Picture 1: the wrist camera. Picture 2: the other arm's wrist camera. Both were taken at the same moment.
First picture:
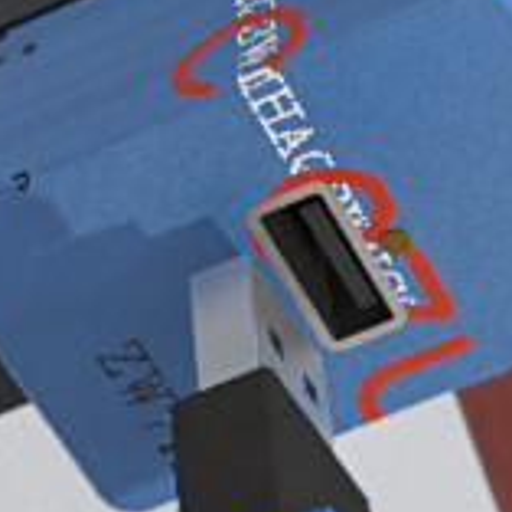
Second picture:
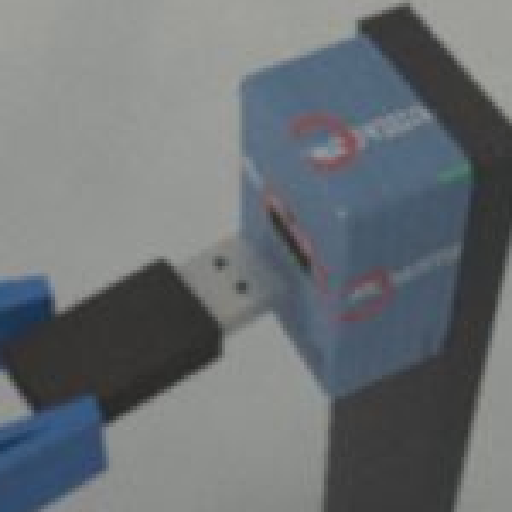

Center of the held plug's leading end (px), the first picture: x=256, y=317
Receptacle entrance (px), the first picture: x=327, y=267
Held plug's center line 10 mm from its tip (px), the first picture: x=268, y=426
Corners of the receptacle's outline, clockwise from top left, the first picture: x=256, y=216, x=319, y=190, x=396, y=317, x=335, y=342
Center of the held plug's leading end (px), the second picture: x=263, y=266
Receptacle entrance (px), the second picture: x=290, y=240
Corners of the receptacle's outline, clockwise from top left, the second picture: x=270, y=200, x=311, y=260, x=310, y=281, x=270, y=221
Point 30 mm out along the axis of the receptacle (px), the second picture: x=95, y=320
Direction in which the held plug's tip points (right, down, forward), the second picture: [0.81, -0.41, 0.42]
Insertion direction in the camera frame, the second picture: [0.88, -0.33, 0.33]
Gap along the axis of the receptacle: 3.8 mm
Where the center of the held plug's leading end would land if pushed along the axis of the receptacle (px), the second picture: x=285, y=256
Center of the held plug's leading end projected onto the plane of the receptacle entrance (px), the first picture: x=255, y=283
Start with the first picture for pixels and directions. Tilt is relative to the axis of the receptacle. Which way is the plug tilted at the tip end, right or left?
Left
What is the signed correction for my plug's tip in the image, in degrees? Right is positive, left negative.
4°
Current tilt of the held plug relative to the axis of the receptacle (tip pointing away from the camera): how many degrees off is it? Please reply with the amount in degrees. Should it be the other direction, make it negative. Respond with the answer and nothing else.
-7
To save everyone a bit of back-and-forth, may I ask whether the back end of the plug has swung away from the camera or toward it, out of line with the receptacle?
Away
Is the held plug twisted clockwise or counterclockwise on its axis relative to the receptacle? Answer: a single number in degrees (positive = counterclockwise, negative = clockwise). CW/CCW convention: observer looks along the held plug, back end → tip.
0
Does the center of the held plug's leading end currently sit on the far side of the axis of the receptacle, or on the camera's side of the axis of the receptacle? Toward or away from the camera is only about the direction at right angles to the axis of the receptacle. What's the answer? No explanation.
Far side
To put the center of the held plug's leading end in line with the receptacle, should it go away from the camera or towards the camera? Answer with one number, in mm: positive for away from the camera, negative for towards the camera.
-1.1
